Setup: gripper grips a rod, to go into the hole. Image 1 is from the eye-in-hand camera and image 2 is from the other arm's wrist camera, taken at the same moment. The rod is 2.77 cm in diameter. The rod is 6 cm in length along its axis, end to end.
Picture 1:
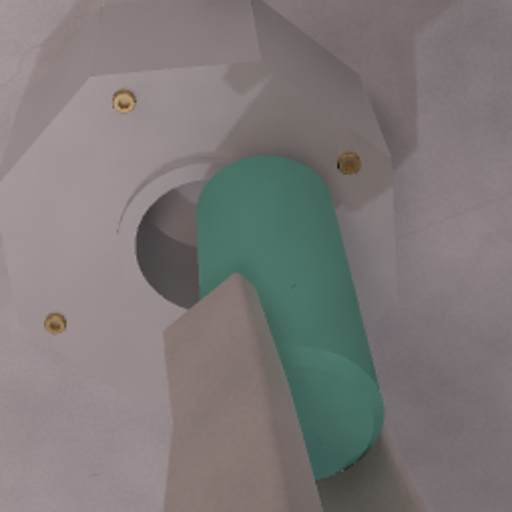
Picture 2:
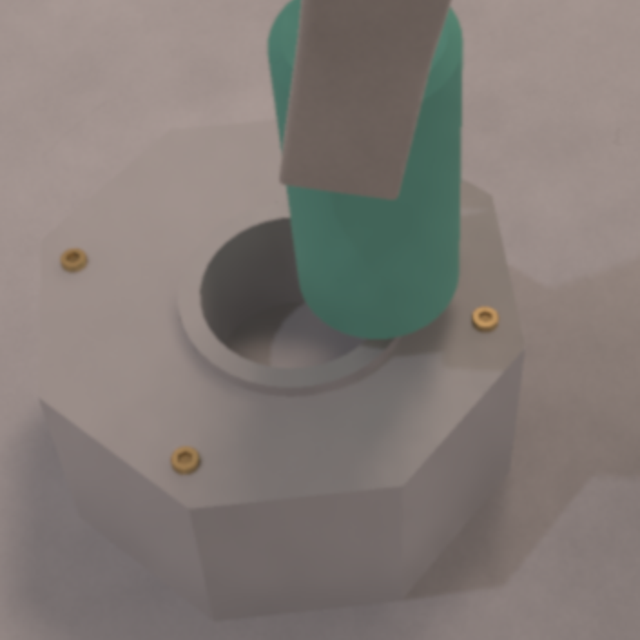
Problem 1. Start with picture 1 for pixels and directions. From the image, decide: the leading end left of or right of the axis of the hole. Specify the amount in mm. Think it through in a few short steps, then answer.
Leading end at (263, 208), hole at (213, 248)
Gap along the axis ≈ 2.0 mm
Pushed straight in, it lands at (262, 203)
Its miss has a component of 53.6 px right
Scale that way ≈ 4.84 px/mm
Offset = 53.6 / 4.84 = 11.1 mm
=> 11.1 mm right
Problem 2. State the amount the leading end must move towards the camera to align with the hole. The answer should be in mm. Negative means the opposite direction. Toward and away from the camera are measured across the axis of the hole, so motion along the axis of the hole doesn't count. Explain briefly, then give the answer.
Picture 1: leading end at (263, 208), hole at (213, 248)
Picture 2: leading end at (379, 278), hole at (294, 289)
Let g be the gap along the axis, d the offset away from picture 1's camera, and s the offset to the right in picture 1
s ≈ 11.1 mm
In picture 1 it looks -7.6 mm out along the axis: 0.54 g + 0.84 d - 0.04 s = -7.6
In picture 2 it looks 0.8 mm out along the axis: 0.6 g - 0.57 d - 0.55 s = 0.8
Solving: g = 2.1 mm, d = -9.9 mm
=> -9.9
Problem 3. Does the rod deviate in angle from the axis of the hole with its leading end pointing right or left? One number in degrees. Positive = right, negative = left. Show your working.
Leading end at (263, 208)
50 mm back along its center line: (288, 379)
If it were straight, that would be at (286, 366)
The difference has a component of 1.2 px right
At about 6.21 px/mm, that's 1.2 / 6.21 = 0.2 mm
Its back end leans asin(0.2 / 50) = 0° that way
=> 0
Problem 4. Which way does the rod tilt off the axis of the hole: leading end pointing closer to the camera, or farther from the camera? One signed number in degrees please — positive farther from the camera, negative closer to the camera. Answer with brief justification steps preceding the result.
If it were straight, the rod would be seen about 31° from end-on
It's seen about 34° from end-on
Its back end leans 34 - 31 = 3° farther from the camera, so its leading end points closer to the camera
=> -3
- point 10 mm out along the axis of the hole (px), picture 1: (215, 275)
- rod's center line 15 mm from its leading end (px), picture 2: (376, 226)
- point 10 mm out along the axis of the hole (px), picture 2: (291, 254)
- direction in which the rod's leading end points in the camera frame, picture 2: [0.05, 0.57, 0.82]
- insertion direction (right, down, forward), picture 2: [0.02, 0.60, 0.80]
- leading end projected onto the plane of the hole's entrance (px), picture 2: (379, 285)
